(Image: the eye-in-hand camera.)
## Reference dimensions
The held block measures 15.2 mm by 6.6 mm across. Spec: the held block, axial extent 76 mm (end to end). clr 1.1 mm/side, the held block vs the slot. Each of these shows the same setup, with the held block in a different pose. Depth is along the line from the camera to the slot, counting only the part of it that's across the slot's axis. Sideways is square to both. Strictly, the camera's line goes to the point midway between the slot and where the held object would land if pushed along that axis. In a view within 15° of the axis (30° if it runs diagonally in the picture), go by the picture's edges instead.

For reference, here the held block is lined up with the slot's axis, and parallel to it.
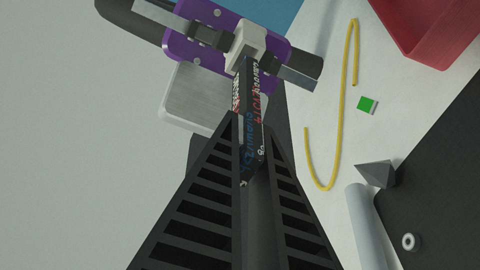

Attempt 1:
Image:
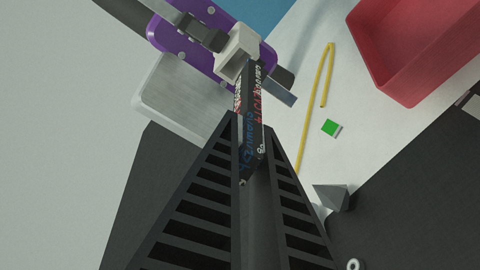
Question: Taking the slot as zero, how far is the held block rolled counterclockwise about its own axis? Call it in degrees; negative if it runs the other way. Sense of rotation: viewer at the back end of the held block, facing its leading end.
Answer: +12
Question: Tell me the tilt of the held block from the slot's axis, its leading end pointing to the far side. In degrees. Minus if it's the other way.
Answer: +1
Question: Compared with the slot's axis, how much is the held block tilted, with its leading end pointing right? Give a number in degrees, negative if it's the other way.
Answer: +1
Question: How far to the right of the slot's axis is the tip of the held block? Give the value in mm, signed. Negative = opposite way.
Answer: +6.0
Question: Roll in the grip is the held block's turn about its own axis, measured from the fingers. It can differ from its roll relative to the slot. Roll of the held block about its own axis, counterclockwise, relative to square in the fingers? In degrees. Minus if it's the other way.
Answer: 0

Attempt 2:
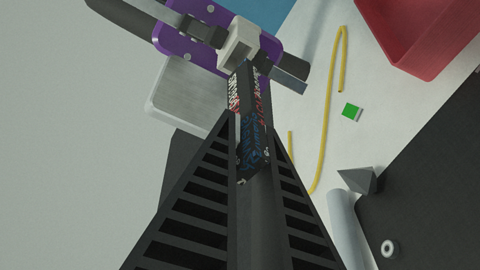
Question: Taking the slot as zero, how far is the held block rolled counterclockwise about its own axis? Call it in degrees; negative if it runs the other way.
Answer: -10
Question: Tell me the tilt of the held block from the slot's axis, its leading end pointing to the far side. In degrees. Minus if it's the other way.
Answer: +1
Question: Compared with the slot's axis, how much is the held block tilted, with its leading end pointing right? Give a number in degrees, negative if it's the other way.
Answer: -2
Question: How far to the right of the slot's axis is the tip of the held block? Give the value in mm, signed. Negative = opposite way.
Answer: +1.8
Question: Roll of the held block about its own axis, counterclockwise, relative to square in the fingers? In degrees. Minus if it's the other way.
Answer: -14

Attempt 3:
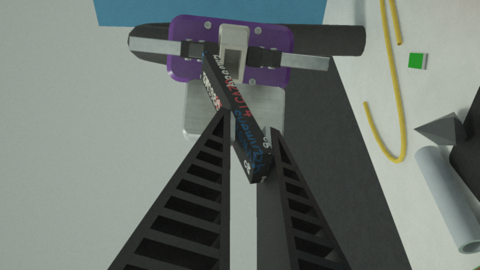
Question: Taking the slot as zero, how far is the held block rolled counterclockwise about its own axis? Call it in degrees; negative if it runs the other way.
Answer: 0
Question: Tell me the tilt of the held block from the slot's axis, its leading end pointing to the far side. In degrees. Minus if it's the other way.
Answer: -1
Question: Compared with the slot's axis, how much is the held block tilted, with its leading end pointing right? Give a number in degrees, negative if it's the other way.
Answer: -19
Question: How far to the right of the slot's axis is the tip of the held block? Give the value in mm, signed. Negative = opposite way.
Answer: -12.2
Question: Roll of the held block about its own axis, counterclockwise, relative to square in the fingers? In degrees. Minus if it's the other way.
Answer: +21

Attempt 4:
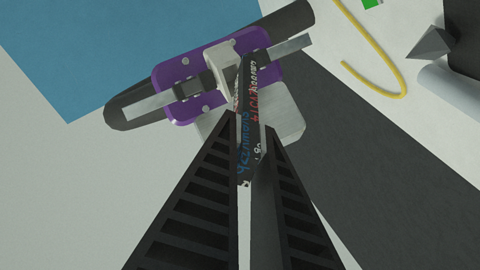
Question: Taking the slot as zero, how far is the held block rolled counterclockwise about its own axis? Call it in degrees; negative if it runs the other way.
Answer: -32
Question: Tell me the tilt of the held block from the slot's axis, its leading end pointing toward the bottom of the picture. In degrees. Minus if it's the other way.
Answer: -6
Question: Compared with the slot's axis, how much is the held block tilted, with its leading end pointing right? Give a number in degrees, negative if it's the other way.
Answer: +18
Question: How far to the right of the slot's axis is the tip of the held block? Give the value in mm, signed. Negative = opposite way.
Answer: +5.0
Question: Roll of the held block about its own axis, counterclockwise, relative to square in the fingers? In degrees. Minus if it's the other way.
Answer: +10

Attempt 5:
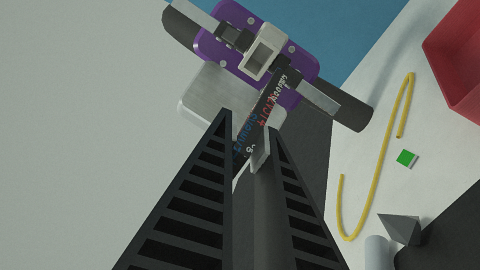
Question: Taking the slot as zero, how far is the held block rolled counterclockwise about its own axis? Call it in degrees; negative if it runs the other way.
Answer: +3
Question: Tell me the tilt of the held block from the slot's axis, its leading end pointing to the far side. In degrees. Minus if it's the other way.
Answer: -2
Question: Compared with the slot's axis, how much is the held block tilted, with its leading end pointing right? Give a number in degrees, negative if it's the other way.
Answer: +2
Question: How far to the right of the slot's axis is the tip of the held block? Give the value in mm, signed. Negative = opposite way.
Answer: +13.4
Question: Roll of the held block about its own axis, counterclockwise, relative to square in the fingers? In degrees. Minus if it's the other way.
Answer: 0
